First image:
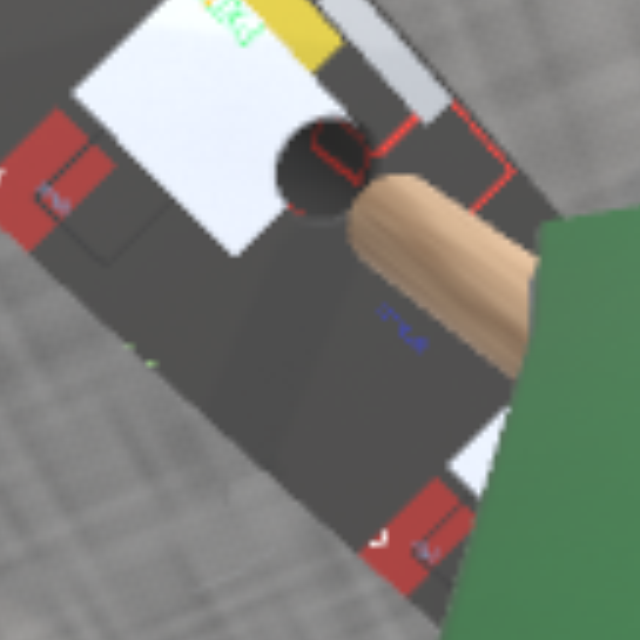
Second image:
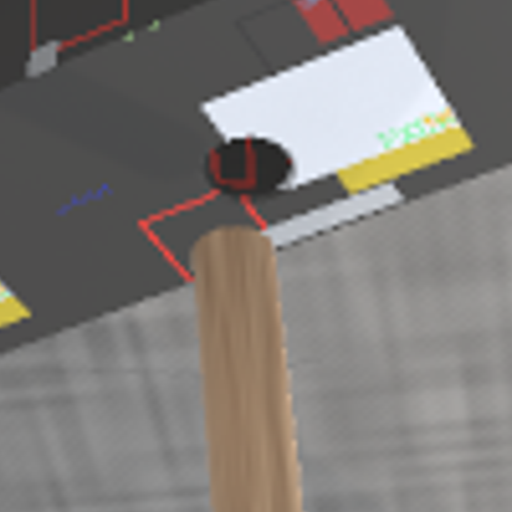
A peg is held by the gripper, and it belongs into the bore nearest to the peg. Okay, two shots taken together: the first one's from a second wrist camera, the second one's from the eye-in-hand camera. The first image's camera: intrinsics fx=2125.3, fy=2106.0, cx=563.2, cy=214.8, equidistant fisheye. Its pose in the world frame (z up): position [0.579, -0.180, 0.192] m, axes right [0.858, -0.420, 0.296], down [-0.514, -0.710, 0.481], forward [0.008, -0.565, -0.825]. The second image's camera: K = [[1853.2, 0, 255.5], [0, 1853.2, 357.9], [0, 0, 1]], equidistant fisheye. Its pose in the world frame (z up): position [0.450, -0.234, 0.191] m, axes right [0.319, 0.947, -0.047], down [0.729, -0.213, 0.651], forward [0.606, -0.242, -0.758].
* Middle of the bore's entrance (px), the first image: (327, 170)
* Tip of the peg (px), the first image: (393, 221)
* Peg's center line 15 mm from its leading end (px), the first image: (465, 274)
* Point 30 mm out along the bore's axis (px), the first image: (462, 279)
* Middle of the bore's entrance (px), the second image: (247, 171)
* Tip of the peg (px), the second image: (233, 253)
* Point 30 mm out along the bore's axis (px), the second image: (263, 379)
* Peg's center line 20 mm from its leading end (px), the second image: (246, 398)
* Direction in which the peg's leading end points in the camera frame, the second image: [-0.08, -0.80, 0.59]
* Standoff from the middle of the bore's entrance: 10.9 mm
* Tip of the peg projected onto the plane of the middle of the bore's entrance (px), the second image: (228, 182)
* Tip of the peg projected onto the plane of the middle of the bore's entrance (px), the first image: (348, 184)
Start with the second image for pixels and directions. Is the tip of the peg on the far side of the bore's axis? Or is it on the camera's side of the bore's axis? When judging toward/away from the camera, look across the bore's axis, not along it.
Far side
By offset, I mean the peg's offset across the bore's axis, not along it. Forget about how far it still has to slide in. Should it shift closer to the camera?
Yes
